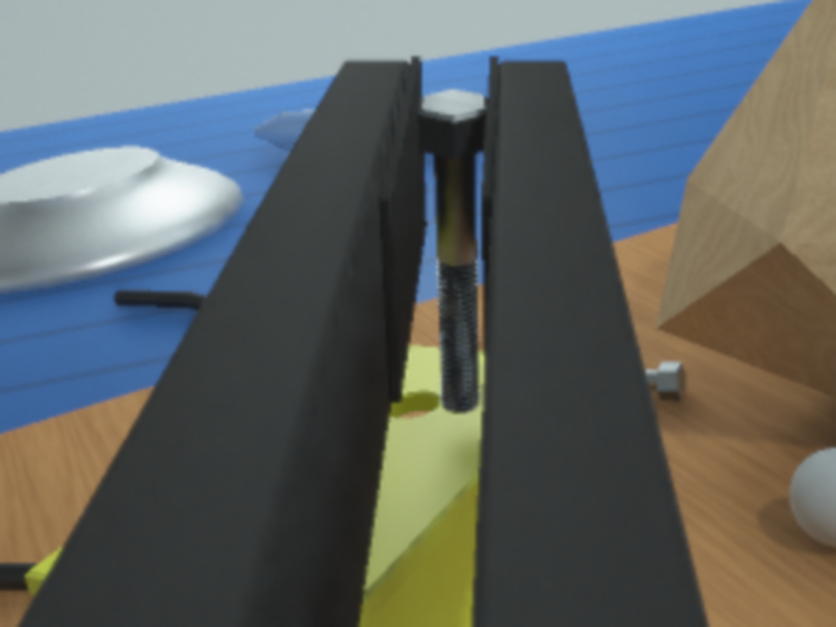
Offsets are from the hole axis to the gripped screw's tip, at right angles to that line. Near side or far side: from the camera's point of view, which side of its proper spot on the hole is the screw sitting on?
Near side
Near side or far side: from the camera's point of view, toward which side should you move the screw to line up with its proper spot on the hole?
Far side
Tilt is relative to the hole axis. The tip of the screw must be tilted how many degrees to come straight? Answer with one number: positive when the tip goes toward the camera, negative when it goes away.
+10°
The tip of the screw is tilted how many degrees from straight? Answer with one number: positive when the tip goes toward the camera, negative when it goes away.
-10°
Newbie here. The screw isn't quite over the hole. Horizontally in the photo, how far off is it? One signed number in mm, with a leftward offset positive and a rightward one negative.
-4.8 mm
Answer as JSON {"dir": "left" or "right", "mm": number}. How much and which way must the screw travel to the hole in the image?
{"dir": "left", "mm": 4.8}
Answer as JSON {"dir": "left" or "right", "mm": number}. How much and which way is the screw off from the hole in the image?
{"dir": "right", "mm": 4.8}
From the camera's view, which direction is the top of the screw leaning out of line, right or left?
Right
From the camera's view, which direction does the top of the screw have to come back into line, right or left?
Left
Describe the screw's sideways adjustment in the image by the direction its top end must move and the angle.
Left, 6°
